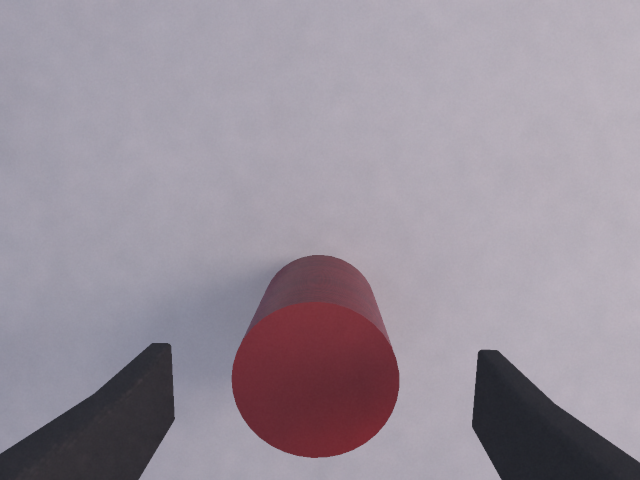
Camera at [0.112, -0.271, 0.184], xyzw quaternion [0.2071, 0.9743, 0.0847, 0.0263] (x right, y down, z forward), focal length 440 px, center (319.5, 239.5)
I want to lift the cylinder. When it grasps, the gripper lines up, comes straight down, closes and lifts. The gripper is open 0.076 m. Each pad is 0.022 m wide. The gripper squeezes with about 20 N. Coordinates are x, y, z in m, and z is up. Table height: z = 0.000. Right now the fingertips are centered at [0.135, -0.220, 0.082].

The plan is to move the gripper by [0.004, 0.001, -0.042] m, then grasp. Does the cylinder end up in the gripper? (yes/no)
yes

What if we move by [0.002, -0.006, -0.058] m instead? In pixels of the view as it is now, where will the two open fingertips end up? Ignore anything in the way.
[212, 295] and [412, 299]

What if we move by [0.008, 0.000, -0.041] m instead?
[193, 333] and [414, 337]
